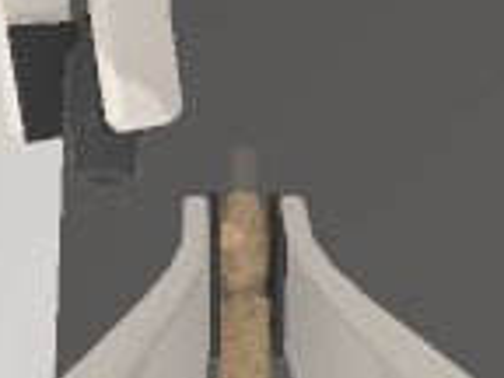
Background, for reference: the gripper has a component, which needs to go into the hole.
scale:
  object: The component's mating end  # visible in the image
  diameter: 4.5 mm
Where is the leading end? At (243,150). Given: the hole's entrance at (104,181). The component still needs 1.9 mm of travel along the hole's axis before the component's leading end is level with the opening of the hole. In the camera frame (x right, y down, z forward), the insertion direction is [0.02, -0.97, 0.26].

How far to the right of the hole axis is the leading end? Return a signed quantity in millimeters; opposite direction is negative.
22
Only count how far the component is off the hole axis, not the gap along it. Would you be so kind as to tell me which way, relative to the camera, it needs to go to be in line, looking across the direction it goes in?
Away from the camera
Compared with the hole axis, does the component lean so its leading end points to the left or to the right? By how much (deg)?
0.7° left
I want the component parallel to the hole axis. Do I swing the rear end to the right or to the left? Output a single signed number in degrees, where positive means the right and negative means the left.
-0.7
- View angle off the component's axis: 69.7°
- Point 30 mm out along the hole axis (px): (97,356)
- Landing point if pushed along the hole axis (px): (243,138)
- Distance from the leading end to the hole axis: 31 mm
